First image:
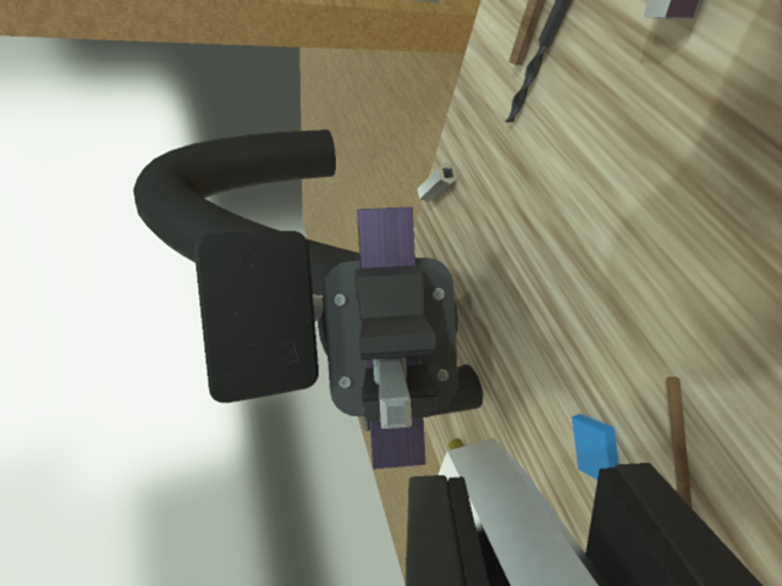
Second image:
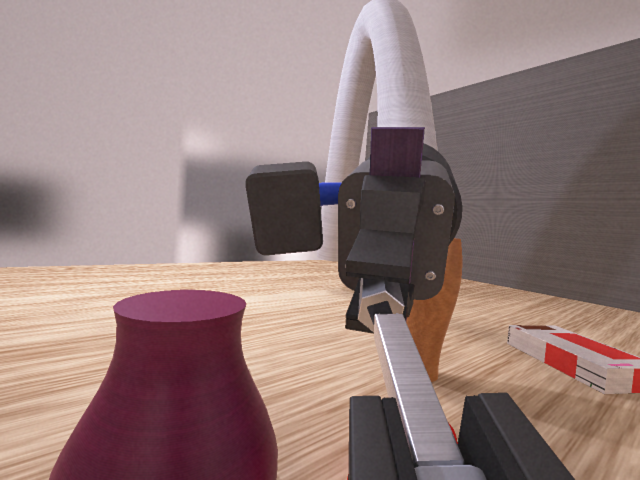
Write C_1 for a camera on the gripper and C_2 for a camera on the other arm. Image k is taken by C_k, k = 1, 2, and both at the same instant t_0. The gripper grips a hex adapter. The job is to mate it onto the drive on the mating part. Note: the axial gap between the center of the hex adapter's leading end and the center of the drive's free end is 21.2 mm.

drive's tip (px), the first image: (396, 415)
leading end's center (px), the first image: (476, 479)
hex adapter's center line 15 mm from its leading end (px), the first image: (521, 564)
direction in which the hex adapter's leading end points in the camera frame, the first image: [-0.17, -0.20, 0.97]
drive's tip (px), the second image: (387, 322)
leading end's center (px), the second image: (380, 313)
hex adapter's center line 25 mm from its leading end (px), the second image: (378, 282)
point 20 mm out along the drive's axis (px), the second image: (373, 282)
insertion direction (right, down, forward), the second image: [0.02, 0.33, -0.94]
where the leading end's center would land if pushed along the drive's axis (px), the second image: (395, 362)
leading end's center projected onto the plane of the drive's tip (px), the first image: (450, 423)
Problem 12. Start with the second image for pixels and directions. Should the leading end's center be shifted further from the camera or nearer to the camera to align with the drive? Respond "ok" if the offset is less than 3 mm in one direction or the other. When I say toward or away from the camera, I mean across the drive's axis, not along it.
nearer
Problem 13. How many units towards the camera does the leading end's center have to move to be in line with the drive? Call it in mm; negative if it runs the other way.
+11
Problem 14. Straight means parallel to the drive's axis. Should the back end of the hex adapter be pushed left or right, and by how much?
Left, 6°
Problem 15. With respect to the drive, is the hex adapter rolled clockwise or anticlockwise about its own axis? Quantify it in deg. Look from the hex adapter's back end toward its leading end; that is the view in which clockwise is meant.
clockwise, 21°
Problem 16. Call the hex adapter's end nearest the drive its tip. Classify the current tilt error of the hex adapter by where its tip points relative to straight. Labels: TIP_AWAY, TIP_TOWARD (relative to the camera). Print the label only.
TIP_TOWARD
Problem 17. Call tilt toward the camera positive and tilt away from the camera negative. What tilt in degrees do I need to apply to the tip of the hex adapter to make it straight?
-8°
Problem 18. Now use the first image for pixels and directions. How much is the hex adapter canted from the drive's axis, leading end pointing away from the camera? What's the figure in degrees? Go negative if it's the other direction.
-9
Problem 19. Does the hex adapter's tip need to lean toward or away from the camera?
It needs to lean away from the camera.
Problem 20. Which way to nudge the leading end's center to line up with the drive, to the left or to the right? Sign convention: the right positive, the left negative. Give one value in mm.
-10
